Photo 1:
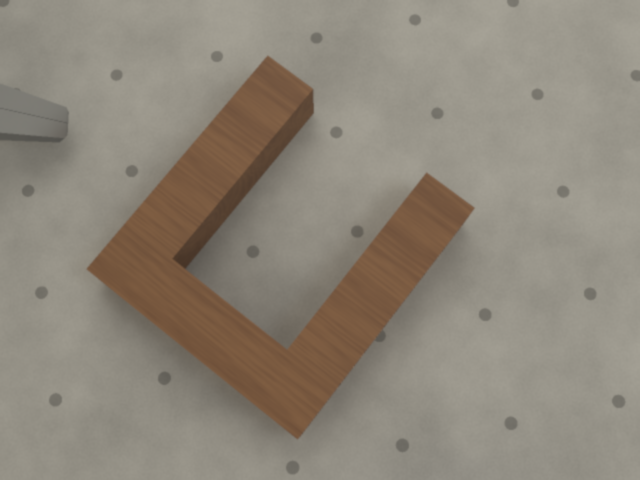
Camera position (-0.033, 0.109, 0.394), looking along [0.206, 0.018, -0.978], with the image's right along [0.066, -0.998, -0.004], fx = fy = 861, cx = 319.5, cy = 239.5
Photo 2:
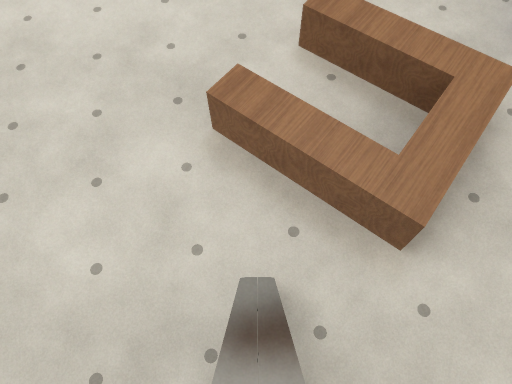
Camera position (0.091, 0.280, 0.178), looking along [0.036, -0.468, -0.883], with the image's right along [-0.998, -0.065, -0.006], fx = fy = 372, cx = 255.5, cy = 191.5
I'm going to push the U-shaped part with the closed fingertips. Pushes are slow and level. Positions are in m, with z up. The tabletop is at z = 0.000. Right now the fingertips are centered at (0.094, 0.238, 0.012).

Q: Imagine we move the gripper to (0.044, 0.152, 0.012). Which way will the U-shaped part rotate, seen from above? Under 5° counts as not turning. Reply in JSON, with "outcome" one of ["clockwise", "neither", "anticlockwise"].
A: {"outcome": "neither"}

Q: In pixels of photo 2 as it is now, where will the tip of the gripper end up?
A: (356, 133)

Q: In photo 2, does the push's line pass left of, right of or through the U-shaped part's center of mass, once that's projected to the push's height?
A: Through it
